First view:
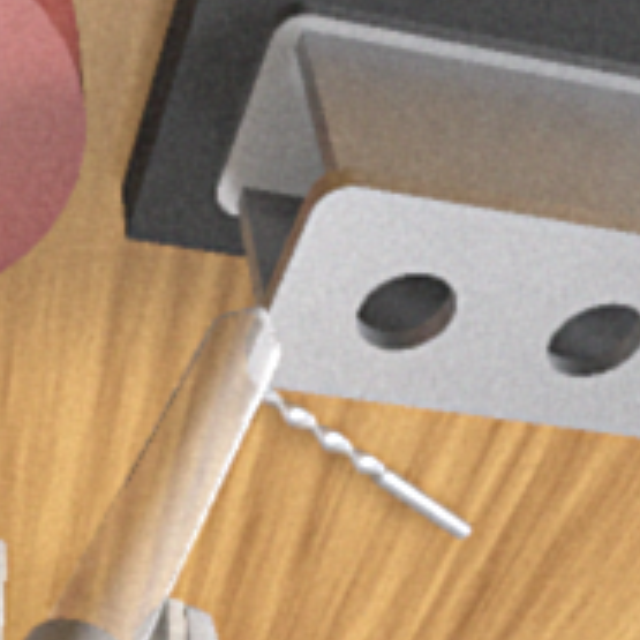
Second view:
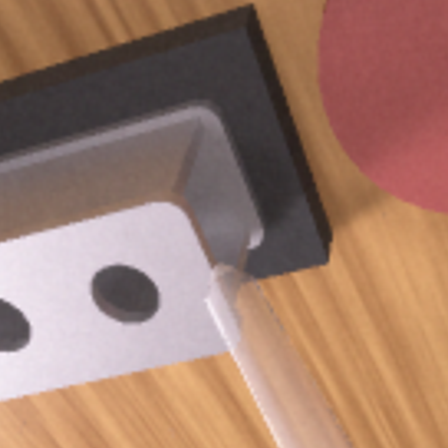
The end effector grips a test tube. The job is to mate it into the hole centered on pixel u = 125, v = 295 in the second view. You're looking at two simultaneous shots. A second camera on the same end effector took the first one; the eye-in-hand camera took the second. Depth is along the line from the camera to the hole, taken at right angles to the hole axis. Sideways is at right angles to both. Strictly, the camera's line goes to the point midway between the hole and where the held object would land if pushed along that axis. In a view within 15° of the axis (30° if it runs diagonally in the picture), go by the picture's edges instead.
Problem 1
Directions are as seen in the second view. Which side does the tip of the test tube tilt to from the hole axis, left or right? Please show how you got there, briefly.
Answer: Tip at (219, 269)
30 mm back along its center line: (274, 370)
If it were straight, that would be at (189, 379)
The difference has a component of 76.9 px right
At about 6.59 px/mm, that's 76.9 / 6.59 = 11.7 mm
Its rear end leans asin(11.7 / 30) = 23° that way, so its tip points left
Answer: Left

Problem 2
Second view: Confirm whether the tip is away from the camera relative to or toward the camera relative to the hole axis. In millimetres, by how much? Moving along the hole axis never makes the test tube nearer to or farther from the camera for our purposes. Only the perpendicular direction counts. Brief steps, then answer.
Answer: The second view: tip at (219, 269), hole at (125, 295)
The first view: tip at (257, 314), hole at (406, 312)
Let g be the gap along the axis, d the offset away from the second view's camera, and s the offset to the right in the second view
s ≈ 14.1 mm
In the second view it looks -10.3 mm out along the axis: 0.61 g + 0.79 d - 0.05 s = -10.3
In the first view it looks -5.5 mm out along the axis: 0.69 g - 0.2 d - 0.7 s = -5.5
Solving: g = 2.3 mm, d = -13.9 mm
Answer: 13.9 mm toward

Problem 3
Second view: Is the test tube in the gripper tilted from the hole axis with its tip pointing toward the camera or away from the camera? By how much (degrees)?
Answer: 10° away

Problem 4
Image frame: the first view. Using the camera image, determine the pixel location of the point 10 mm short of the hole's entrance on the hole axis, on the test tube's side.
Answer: (421, 367)

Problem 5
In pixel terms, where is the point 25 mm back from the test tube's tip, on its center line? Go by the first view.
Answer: (204, 418)

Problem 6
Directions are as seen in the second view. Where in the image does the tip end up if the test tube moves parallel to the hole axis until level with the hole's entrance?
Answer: (221, 262)

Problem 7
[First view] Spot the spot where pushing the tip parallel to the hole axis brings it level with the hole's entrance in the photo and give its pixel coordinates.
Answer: (255, 302)

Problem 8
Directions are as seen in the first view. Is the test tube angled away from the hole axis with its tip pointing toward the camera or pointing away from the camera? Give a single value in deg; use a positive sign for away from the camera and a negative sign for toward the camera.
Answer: 19

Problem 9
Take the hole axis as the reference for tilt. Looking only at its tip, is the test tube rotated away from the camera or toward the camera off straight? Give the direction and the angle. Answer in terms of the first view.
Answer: Away from the camera, 19°
